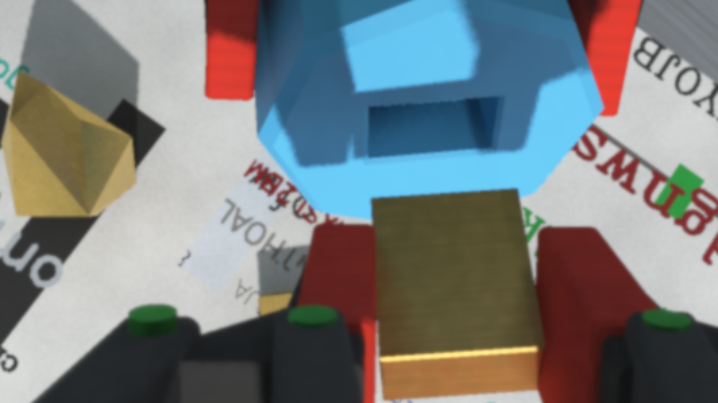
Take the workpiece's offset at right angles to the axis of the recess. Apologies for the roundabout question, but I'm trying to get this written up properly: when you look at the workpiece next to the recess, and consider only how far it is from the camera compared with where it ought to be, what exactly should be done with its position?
Move it farther from the camera

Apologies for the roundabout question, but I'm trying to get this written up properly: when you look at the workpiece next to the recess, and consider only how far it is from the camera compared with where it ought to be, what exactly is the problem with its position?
It's too close to the camera

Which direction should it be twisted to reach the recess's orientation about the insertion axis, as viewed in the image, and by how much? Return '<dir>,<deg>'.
clockwise,3.7

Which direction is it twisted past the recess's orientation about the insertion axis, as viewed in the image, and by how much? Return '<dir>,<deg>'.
counterclockwise,3.7

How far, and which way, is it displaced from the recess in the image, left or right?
1.1 mm left

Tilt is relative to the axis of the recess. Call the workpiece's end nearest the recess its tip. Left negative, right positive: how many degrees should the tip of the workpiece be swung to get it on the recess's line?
-4.8°

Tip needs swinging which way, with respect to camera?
Away from the camera.

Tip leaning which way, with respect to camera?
Toward the camera.

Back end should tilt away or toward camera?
toward

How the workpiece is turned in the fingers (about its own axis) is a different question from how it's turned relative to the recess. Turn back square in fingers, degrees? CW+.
+3.5°

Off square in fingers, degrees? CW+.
-3.5°
